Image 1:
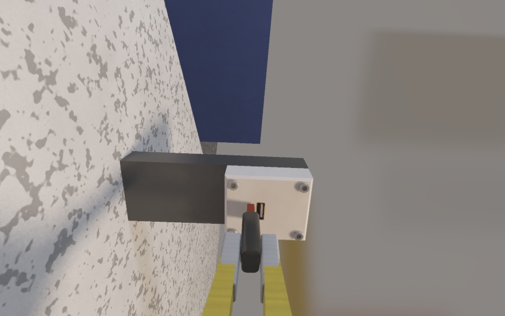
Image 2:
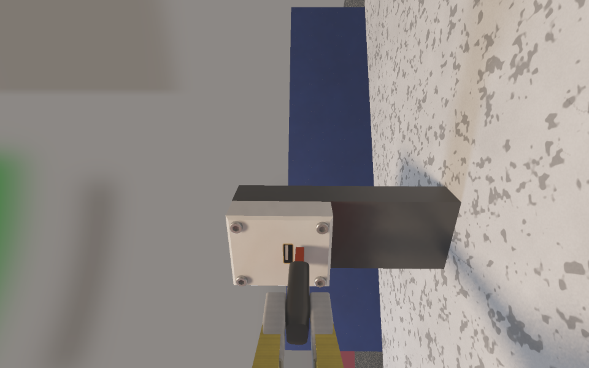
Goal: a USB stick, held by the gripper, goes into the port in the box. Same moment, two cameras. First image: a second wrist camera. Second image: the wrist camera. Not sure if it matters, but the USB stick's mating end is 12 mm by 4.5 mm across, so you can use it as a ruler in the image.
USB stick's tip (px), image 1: (250, 212)
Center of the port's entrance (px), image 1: (260, 211)
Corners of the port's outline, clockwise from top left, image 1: (257, 202), (264, 203), (263, 219), (256, 219)
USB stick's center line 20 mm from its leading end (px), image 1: (250, 230)
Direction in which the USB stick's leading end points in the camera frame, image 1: [-0.02, -0.30, 0.95]
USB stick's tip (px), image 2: (299, 255)
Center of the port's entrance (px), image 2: (288, 253)
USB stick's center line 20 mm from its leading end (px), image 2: (298, 284)
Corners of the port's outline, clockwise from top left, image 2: (283, 244), (292, 244), (292, 262), (283, 262)
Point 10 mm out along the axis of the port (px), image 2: (287, 266)
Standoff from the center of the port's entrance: 1 mm
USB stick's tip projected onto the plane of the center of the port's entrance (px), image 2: (299, 254)
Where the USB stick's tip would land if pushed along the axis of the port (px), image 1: (250, 210)

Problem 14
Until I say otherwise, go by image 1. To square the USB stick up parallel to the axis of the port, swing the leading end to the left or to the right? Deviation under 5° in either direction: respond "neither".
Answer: neither

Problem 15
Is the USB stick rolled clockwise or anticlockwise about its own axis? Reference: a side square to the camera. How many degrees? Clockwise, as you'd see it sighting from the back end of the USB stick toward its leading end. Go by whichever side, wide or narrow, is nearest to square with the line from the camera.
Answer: Clockwise, 2.3°

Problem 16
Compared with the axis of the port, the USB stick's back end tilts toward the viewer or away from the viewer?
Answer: Toward

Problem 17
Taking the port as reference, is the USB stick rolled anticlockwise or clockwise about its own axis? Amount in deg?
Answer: 0.0°

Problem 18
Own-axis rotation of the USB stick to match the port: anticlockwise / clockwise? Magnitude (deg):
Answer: 0.0°

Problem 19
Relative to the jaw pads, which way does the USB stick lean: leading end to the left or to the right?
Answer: Left
